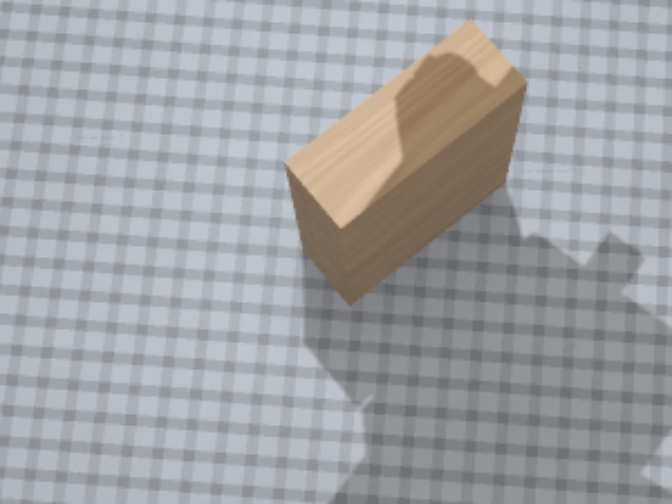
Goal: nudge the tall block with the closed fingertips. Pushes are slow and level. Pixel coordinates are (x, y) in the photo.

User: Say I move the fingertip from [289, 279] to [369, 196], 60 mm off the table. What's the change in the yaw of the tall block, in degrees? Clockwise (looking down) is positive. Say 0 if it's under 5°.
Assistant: 0
